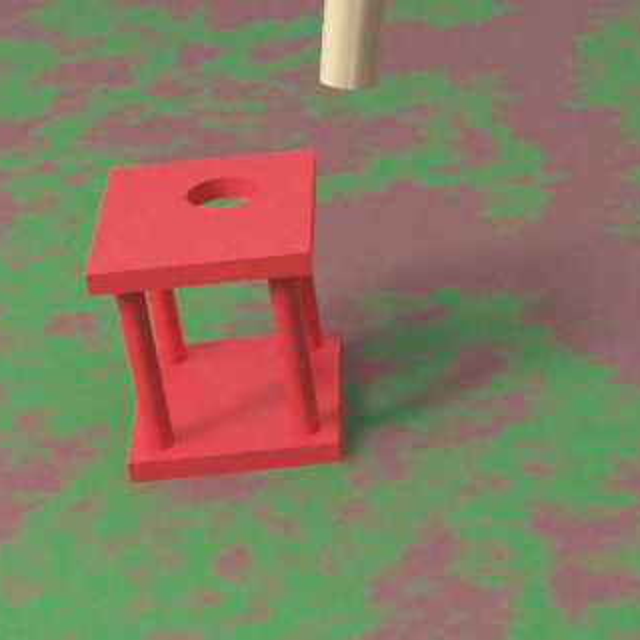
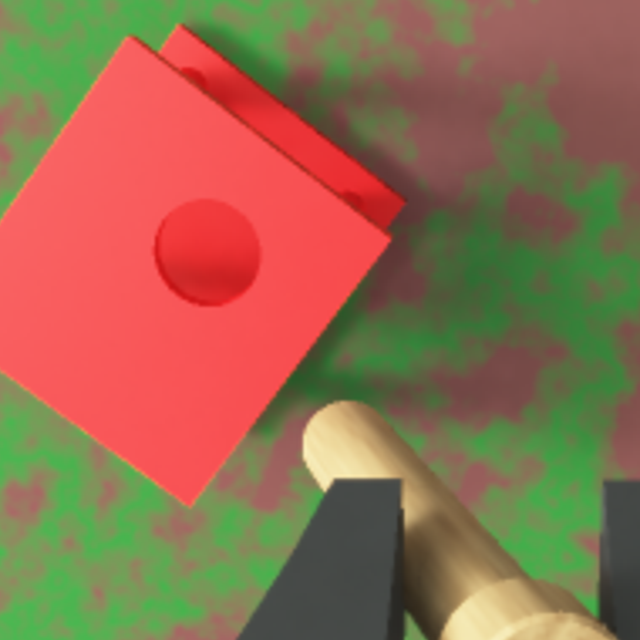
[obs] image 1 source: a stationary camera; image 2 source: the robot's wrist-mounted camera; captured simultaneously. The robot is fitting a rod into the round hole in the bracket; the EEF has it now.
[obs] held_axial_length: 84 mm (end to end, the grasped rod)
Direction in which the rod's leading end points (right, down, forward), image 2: [-0.25, -0.31, 0.92]
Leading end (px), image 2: (347, 445)
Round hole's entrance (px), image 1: (221, 192)
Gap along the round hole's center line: 19.3 mm
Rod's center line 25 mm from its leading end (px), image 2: (391, 500)
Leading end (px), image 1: (349, 82)

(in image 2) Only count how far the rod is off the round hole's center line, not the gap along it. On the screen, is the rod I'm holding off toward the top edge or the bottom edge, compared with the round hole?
bottom

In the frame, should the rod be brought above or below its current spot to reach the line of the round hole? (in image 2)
Above

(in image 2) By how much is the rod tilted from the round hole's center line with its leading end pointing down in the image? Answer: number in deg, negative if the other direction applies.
0
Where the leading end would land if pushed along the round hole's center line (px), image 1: (363, 187)
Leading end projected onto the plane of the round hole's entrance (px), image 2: (359, 408)

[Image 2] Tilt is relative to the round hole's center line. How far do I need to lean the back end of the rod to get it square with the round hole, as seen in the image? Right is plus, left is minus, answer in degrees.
-14°
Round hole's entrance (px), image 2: (207, 253)
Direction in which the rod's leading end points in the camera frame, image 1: [-0.10, 0.91, 0.41]
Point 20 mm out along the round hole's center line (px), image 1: (202, 84)

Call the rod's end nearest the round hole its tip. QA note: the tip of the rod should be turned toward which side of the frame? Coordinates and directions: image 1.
Right

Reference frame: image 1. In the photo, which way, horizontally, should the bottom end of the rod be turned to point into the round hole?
Right
